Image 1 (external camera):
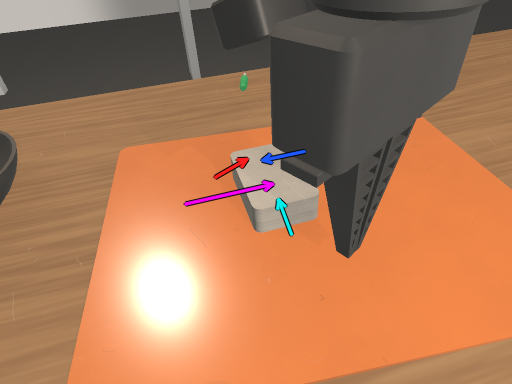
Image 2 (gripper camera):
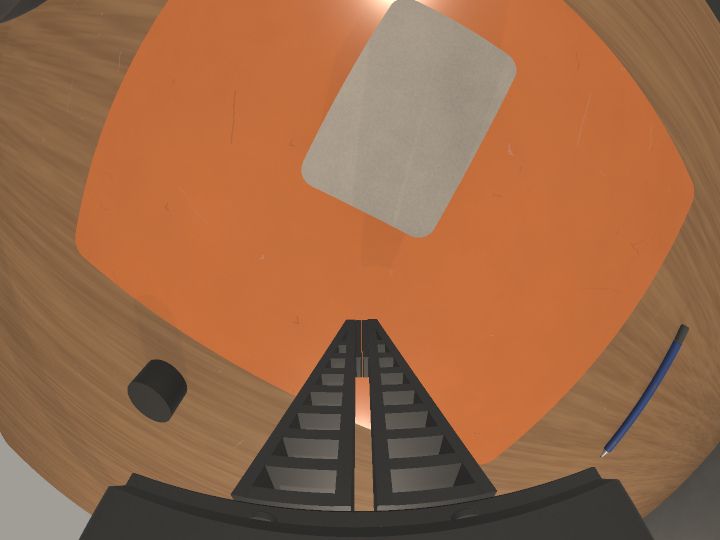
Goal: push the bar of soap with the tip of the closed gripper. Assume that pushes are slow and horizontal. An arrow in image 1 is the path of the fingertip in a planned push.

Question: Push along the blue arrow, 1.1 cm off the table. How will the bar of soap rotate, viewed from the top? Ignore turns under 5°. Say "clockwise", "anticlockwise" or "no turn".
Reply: anticlockwise
